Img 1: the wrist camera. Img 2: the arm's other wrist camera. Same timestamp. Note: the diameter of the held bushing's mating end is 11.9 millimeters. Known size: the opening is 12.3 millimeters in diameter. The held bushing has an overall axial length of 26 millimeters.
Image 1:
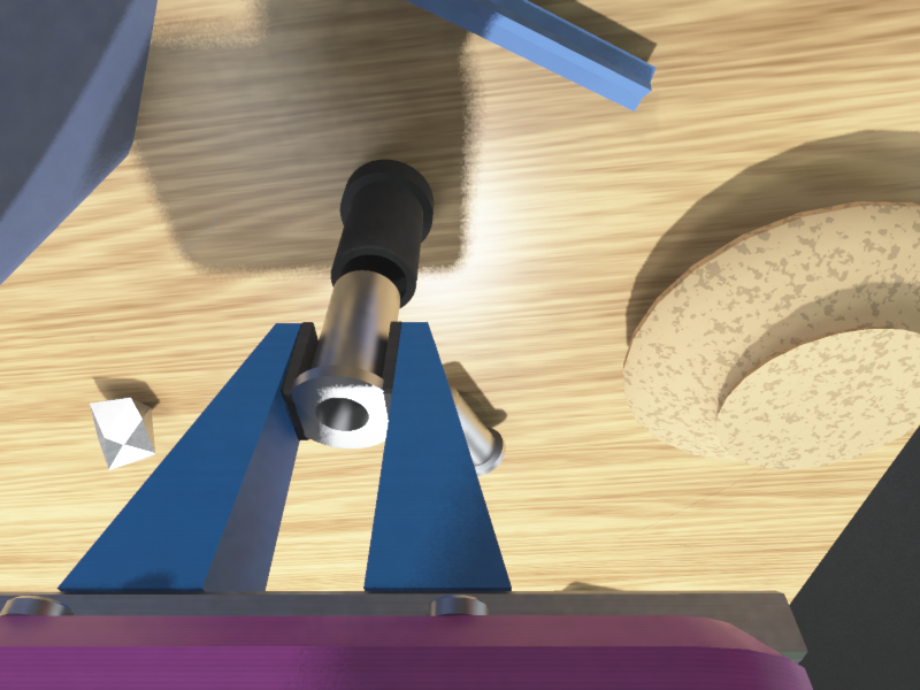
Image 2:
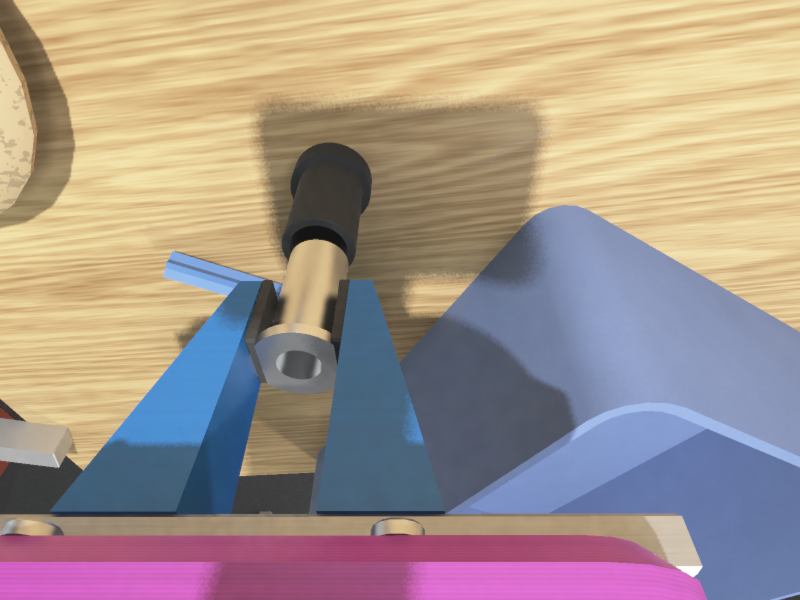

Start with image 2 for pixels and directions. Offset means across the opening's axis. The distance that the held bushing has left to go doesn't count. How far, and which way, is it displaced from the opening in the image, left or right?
1 mm right
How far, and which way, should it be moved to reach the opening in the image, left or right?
1 mm left
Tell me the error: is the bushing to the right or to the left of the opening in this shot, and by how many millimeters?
To the right, 1 millimeter
